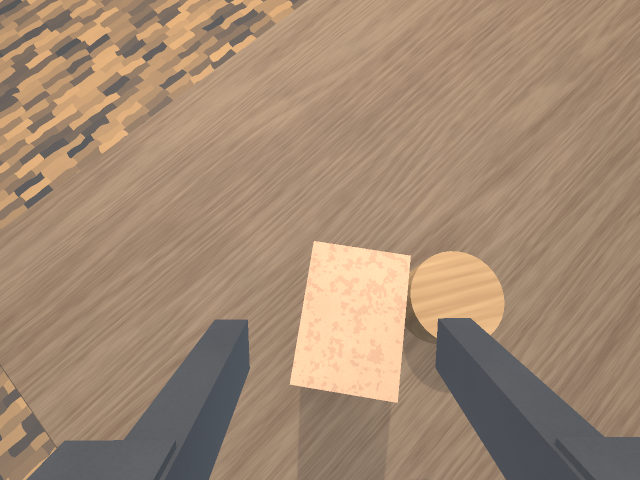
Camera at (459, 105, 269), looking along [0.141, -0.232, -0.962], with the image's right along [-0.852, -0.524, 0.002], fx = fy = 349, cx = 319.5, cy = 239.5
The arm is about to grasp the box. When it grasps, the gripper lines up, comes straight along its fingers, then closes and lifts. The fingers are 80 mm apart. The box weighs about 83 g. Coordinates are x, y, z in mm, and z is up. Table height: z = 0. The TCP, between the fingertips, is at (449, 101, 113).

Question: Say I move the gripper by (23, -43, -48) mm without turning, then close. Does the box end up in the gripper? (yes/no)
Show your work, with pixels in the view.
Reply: Open fingertips: (274, 257) and (407, 256)
Their height above the table: 64 mm
Way in: clear.
The fingers overlap it by 43 mm from their tips.
Width at the pads: 51 mm
Once gripped, the pads press on it head-on.
Weight: about 83 g
Center of mass: (345, 321)
The pads can hold that.
Answer: yes

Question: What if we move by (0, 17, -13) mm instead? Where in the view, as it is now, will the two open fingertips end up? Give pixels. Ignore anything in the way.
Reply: (233, 377) and (410, 375)

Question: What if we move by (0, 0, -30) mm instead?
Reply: (260, 342) and (417, 341)
